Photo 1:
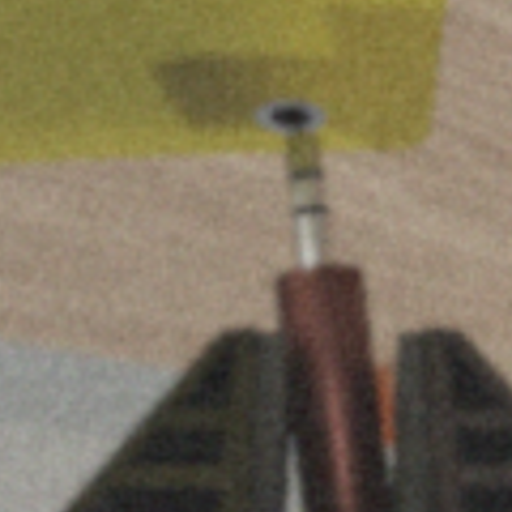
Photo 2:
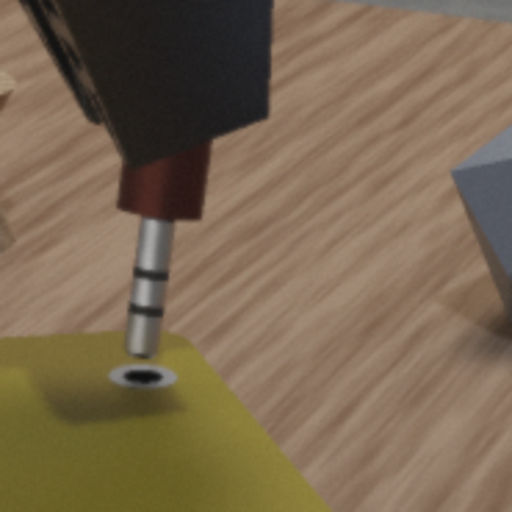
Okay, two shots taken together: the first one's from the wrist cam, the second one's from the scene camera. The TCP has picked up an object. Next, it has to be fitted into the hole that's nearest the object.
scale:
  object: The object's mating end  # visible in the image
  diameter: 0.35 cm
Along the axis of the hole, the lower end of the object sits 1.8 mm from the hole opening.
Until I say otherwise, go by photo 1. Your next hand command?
Swing the object's back end 8 degrees left and 8 degrees closer to the camera, pivoting on its tip. Move the object 1 mm left. Then guide it straight in.
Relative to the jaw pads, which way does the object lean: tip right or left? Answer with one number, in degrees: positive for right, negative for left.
-7
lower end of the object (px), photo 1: [300, 132]
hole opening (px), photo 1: [290, 116]
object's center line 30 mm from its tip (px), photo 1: [340, 449]
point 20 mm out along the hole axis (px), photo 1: [286, 314]
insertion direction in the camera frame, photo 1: [0.00, -0.98, 0.21]
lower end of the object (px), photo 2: [140, 355]
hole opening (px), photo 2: [143, 376]
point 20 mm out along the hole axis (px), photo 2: [148, 176]
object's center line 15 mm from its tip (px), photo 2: [160, 202]
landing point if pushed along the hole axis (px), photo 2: [139, 373]
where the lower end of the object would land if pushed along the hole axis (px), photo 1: [300, 116]
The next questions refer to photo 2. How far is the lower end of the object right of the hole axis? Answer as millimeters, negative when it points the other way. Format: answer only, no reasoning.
0
